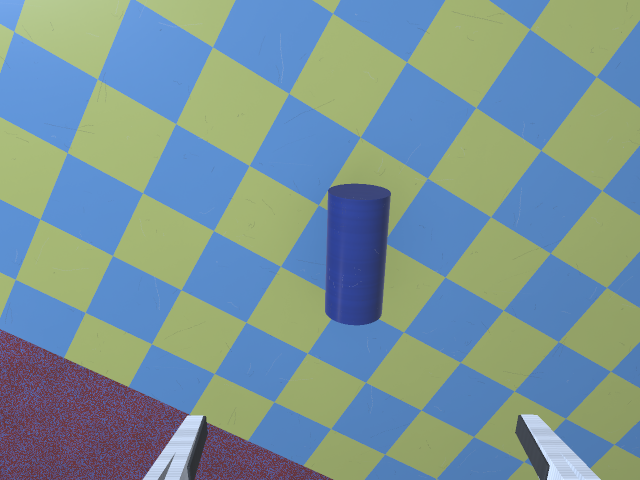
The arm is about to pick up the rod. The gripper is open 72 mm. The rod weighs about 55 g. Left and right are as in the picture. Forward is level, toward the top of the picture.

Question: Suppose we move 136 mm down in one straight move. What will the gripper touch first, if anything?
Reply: Nothing

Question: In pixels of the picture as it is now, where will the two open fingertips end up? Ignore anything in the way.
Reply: (266, 229) and (411, 229)

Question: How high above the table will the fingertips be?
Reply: 38 mm

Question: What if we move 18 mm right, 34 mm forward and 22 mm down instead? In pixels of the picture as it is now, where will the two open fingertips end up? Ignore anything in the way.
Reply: (286, 253) and (574, 253)

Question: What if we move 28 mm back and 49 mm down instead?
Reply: (244, 387) and (450, 387)

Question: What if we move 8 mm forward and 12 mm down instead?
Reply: (215, 362) and (502, 362)
